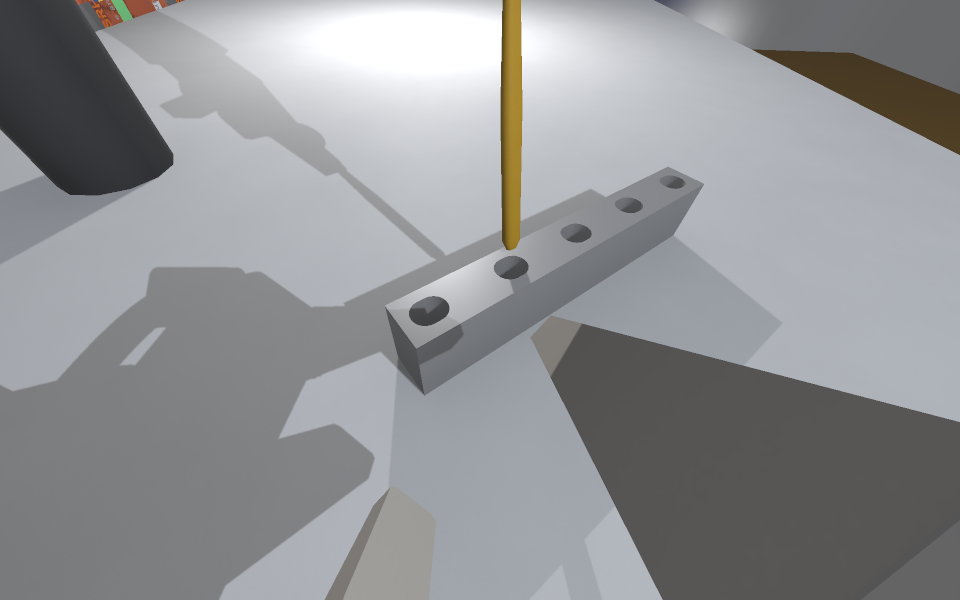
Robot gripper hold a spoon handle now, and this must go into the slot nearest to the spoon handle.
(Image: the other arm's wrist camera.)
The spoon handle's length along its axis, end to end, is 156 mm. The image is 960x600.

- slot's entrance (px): (511, 267)
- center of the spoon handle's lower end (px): (511, 247)
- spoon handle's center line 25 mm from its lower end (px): (511, 195)
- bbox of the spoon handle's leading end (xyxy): [505, 245, 516, 250]
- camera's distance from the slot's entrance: 15.5 cm
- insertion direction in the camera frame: [-0.03, 0.66, 0.75]
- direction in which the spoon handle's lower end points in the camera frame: [0.06, 0.80, 0.60]
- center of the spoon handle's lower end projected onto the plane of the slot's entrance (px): (510, 252)
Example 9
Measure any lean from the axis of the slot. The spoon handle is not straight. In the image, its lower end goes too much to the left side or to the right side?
right
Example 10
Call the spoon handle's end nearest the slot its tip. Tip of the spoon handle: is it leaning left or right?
Right.
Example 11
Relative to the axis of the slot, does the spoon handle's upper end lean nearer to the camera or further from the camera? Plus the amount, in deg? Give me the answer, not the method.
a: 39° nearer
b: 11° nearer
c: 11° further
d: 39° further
c
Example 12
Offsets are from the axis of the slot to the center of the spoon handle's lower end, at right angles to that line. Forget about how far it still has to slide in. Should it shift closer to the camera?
Yes
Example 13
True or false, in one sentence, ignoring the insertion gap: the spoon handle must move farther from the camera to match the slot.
False, it must not move farther from the camera.
